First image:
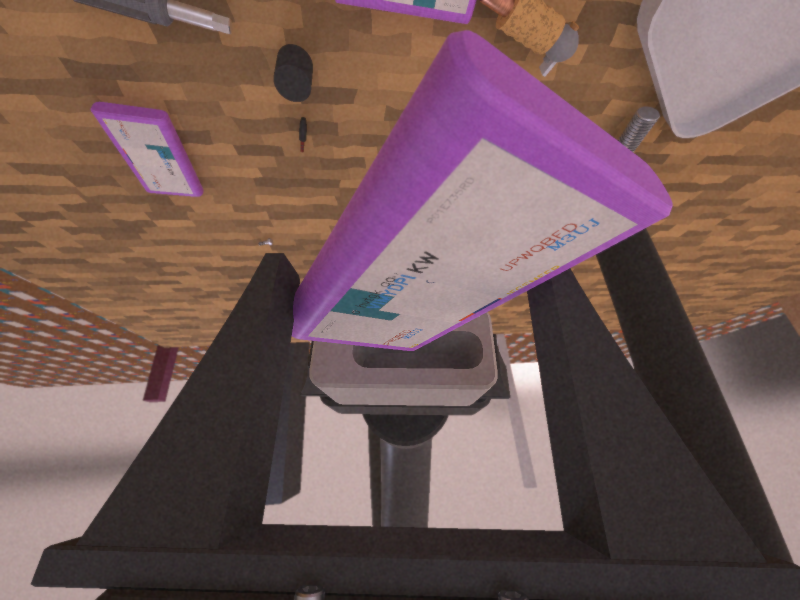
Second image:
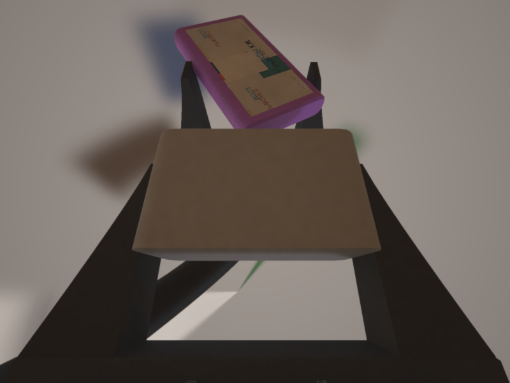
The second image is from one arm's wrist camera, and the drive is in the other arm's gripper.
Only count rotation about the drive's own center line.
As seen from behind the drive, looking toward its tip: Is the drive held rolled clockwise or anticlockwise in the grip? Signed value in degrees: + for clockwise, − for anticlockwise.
-6

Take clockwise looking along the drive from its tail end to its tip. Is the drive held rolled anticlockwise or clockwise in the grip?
anticlockwise

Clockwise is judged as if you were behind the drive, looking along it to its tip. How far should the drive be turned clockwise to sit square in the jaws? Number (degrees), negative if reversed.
6

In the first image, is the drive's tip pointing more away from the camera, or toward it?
away
